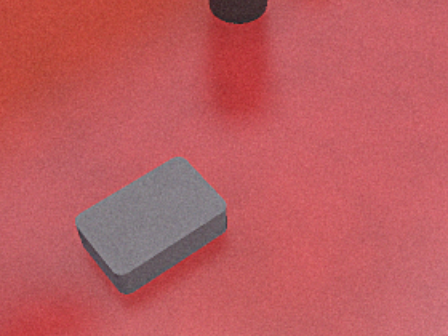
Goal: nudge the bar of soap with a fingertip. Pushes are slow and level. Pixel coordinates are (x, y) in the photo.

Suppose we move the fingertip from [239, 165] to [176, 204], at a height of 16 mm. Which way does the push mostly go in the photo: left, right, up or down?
left

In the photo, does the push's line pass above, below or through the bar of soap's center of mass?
Through it

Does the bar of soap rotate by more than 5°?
No
